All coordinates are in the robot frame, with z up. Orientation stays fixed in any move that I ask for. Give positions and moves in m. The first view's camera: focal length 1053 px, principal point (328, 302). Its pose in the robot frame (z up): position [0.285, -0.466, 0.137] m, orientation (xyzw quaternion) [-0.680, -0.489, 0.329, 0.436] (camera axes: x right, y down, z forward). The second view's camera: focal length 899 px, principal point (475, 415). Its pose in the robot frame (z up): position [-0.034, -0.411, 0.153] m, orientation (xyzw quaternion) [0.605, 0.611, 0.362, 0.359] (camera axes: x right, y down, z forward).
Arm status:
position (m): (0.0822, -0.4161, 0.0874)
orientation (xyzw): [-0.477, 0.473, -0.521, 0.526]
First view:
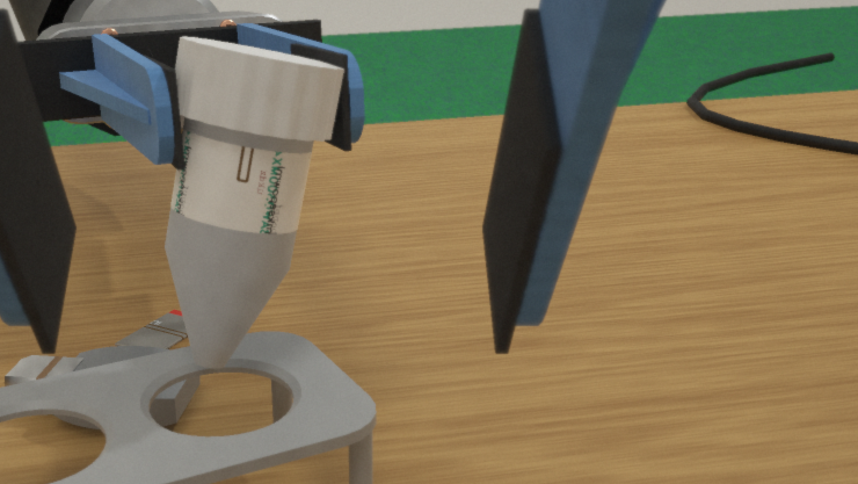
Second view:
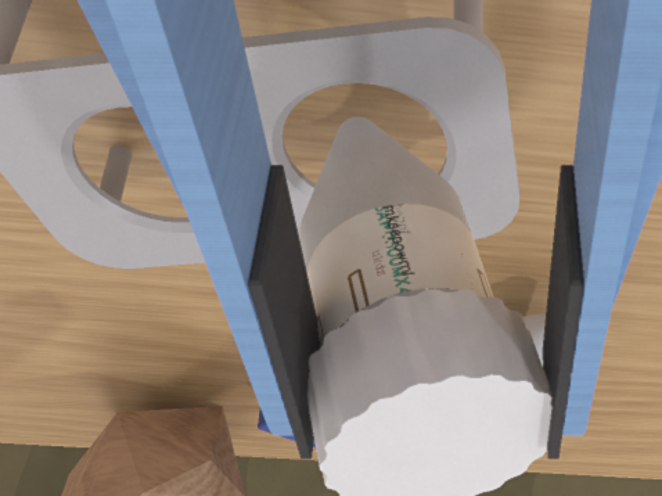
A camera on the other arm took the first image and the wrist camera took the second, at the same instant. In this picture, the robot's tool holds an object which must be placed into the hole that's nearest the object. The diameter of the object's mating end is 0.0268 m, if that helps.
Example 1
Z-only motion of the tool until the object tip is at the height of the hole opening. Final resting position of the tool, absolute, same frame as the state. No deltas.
(0.0822, -0.4161, 0.0839)

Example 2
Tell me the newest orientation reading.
[-0.477, 0.473, -0.521, 0.526]
